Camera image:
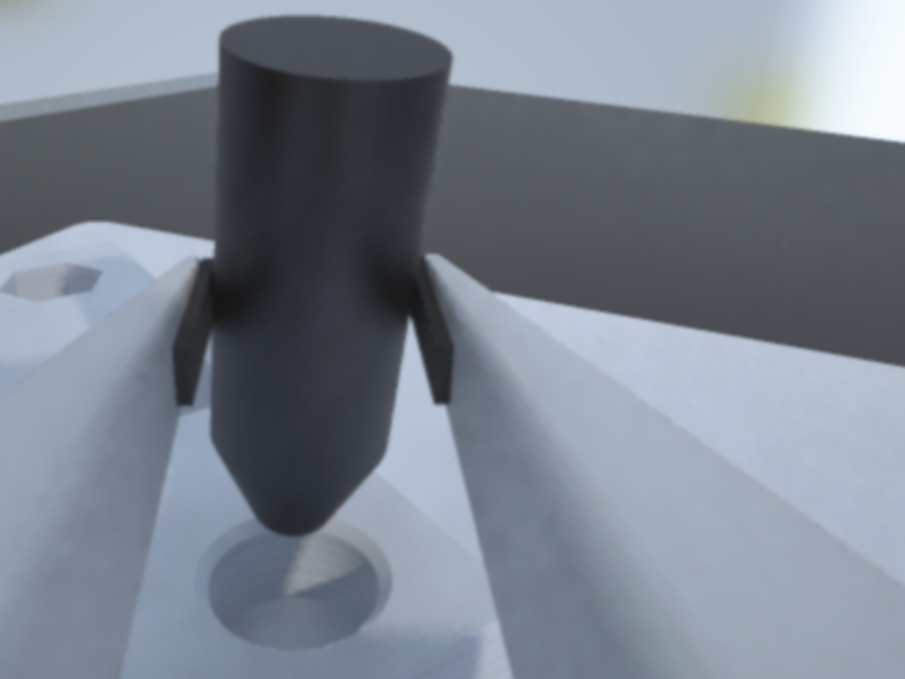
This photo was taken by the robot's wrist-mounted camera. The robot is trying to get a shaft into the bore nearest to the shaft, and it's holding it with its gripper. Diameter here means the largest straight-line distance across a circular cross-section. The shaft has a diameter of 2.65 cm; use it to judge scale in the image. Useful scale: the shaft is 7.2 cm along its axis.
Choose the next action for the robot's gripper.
Swing the shaft's tail end 4° left and 8° away from the camera, pivoting on its bottom. Move the shaft 5 mm towards the camera. Then slide it straight in.
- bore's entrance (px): [293, 574]
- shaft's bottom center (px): [291, 506]
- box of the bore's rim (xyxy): [206, 519, 379, 639]
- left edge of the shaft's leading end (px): [252, 504]
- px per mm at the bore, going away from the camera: 4.4
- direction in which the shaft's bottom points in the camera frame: [-0.07, 0.85, 0.52]
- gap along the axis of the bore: 10 mm
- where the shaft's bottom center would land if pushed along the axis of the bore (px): [292, 554]
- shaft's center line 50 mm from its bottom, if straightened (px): [288, 199]
